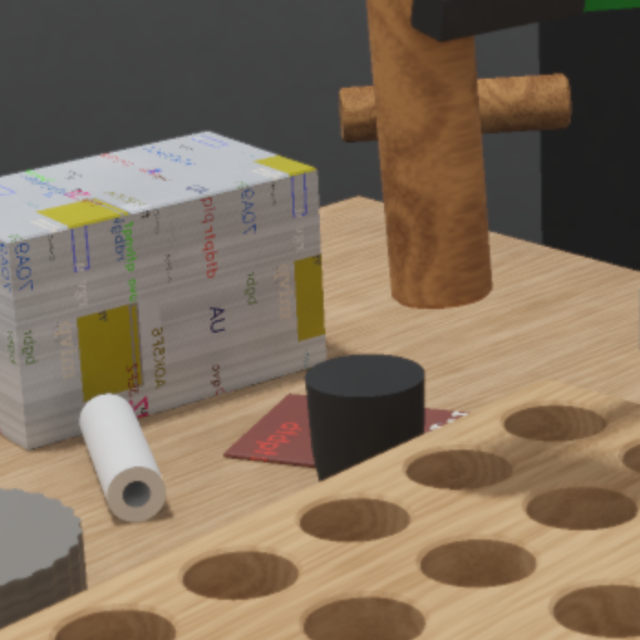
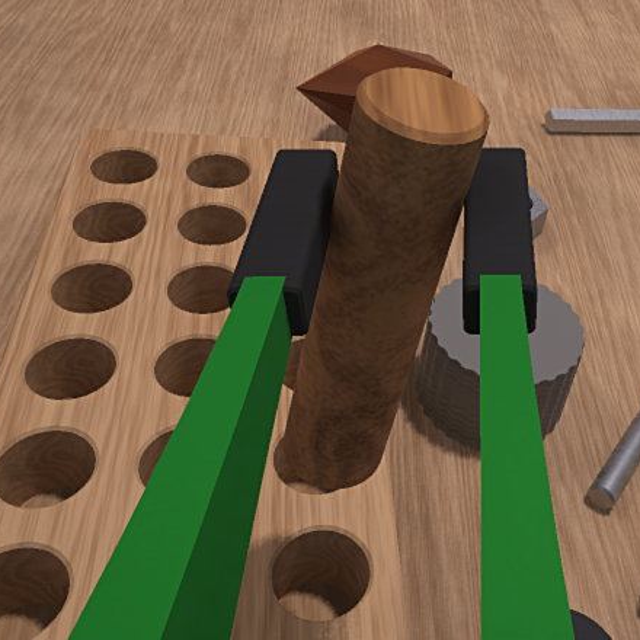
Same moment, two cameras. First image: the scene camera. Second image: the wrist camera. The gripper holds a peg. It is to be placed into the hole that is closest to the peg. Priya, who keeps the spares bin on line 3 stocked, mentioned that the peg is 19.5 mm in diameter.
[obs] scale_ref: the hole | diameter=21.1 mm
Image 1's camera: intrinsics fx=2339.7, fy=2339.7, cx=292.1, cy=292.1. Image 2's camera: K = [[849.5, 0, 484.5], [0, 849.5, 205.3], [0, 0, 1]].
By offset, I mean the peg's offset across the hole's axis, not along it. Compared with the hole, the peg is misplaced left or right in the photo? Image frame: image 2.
Left

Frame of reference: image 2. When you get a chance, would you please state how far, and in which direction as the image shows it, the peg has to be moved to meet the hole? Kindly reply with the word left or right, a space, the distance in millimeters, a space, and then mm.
right 0.9 mm

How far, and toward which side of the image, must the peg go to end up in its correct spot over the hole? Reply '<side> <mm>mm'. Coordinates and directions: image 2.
right 0.9mm

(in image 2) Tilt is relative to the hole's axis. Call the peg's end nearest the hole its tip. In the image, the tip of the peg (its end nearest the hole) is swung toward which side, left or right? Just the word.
left

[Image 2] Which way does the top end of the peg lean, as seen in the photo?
Right

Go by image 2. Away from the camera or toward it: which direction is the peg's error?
Away from the camera.

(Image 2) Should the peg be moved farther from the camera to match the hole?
No

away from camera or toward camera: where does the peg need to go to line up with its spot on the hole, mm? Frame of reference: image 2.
toward camera, 3.7 mm
